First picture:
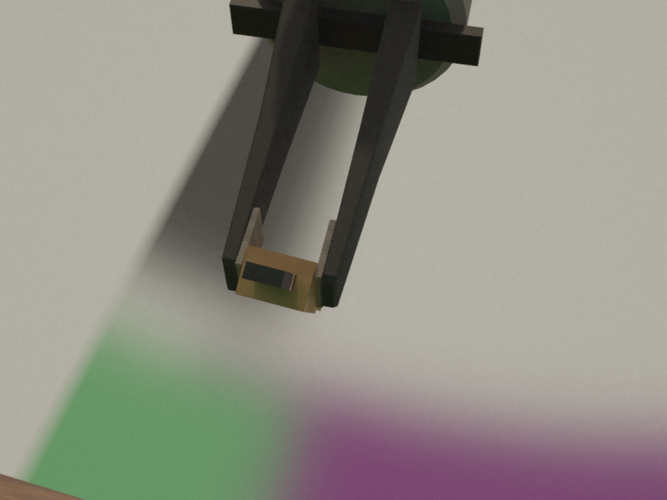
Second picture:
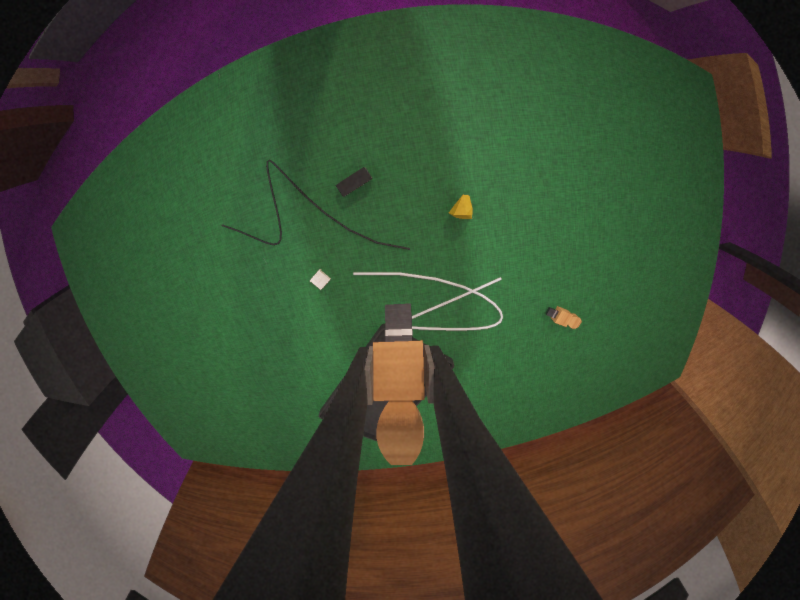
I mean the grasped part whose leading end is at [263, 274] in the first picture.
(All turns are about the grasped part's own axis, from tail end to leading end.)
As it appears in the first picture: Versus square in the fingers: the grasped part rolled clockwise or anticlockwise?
Clockwise
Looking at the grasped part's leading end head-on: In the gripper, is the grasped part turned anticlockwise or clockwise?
Clockwise
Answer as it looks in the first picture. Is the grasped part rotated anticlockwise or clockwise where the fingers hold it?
Clockwise
